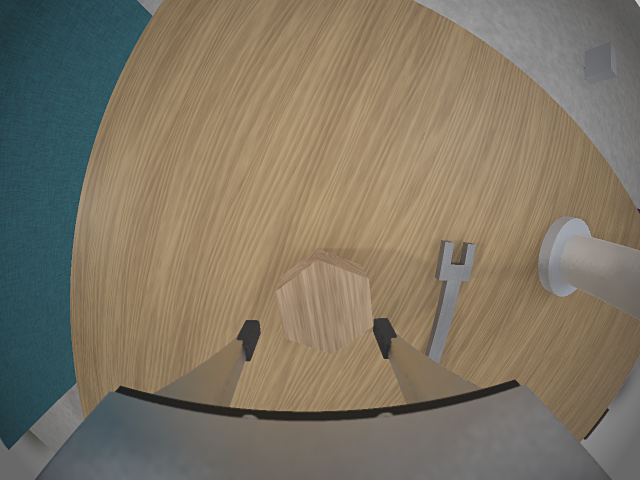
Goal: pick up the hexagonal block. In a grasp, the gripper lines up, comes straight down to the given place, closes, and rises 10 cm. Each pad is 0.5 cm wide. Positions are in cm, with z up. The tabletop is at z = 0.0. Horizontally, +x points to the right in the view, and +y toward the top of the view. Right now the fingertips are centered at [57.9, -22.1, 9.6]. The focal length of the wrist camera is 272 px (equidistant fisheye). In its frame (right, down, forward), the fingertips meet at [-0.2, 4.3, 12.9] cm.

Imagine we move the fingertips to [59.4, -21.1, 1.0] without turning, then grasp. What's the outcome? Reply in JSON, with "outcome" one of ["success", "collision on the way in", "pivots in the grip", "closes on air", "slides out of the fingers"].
{"outcome": "collision on the way in"}
